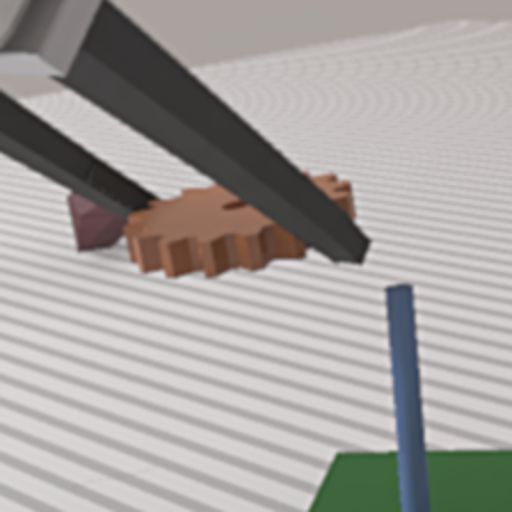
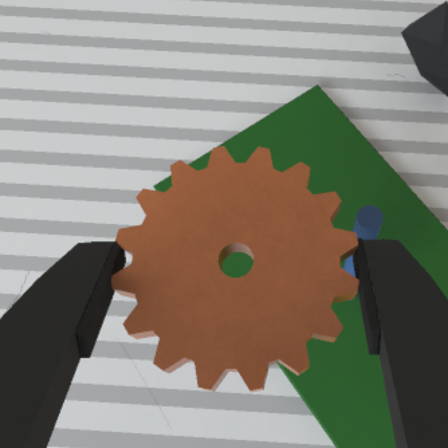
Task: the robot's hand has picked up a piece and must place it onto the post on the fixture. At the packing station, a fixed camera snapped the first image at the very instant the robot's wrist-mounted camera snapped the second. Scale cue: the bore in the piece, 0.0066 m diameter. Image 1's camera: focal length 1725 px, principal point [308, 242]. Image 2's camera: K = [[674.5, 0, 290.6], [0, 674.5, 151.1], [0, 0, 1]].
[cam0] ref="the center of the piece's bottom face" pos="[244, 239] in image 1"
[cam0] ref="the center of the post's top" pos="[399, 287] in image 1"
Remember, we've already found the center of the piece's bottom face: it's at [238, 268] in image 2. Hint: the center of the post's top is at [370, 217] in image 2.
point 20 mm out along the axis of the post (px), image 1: [391, 188]
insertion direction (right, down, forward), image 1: [0.09, 0.97, 0.22]
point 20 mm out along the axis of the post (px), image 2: [381, 178]
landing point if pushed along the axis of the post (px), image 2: [241, 283]
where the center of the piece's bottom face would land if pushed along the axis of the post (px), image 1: [248, 287]

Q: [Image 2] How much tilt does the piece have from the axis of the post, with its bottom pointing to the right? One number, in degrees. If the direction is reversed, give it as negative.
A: 0

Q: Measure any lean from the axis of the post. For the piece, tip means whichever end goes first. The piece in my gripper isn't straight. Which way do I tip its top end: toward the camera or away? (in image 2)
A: Away from the camera.

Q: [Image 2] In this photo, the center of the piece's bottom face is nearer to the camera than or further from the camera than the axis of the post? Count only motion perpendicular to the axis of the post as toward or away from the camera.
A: nearer

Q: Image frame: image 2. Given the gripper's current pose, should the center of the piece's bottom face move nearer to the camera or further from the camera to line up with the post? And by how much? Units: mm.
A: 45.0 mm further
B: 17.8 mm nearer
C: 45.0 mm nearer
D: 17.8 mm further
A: D
